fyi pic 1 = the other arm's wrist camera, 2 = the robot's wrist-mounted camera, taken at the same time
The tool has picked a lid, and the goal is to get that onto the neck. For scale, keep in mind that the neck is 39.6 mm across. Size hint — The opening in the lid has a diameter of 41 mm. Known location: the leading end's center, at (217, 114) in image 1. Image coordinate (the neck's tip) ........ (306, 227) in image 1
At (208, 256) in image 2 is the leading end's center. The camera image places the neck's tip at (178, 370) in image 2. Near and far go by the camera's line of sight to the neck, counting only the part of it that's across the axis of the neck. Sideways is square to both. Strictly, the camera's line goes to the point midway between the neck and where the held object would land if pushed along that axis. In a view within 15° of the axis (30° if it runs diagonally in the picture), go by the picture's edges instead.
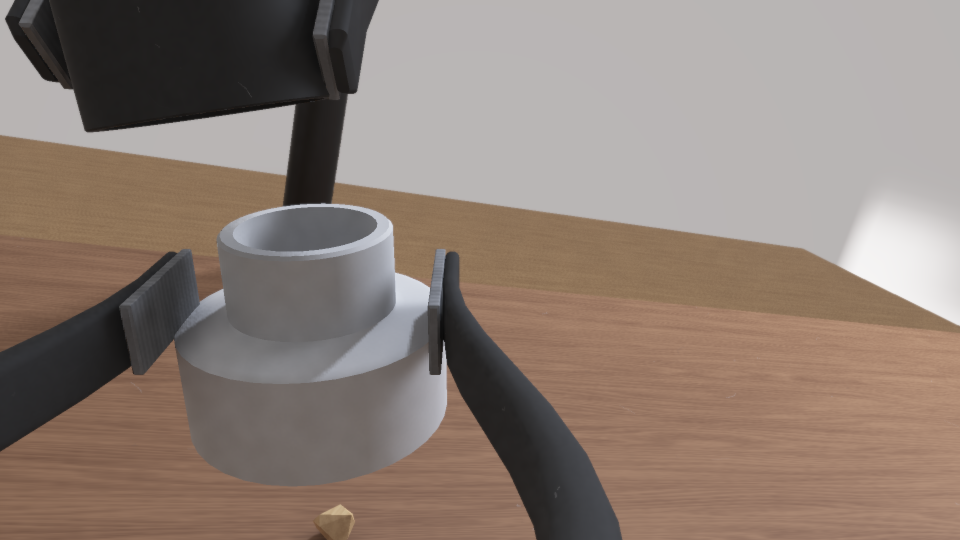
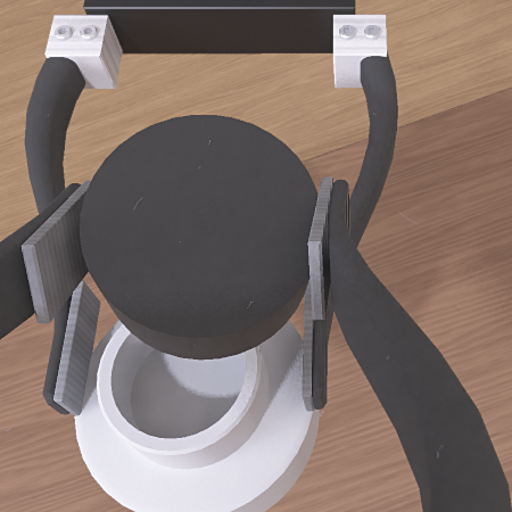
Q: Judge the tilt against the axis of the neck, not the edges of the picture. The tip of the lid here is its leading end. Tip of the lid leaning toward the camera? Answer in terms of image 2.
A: No
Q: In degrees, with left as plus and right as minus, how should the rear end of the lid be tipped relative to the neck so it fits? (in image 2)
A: +3°
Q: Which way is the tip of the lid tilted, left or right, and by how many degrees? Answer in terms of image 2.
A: Left, 3 degrees
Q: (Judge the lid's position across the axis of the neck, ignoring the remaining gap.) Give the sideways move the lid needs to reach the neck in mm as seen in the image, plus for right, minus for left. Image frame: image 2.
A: -18.1 mm
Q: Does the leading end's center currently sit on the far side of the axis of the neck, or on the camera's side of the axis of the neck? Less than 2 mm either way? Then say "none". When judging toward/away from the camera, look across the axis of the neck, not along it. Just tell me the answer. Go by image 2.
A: Far side
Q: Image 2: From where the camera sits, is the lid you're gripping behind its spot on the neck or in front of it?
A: Behind
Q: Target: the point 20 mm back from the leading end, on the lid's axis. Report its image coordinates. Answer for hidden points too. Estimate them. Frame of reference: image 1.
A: (192, 5)
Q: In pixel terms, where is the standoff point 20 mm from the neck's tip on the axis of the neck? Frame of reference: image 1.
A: (298, 141)
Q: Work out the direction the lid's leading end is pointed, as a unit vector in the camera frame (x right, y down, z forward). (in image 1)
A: [0.15, 0.96, 0.23]
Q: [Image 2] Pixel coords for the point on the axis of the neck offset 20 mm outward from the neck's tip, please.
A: (160, 344)
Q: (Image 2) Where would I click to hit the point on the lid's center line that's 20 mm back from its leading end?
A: (205, 227)
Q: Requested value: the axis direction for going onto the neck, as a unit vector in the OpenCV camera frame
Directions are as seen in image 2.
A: [-0.03, 0.48, 0.88]
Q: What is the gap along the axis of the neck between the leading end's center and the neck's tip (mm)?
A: 28.7 mm
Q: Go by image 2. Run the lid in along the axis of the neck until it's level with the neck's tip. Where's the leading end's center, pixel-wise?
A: (228, 303)
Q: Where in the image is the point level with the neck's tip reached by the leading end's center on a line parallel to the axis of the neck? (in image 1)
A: (236, 253)
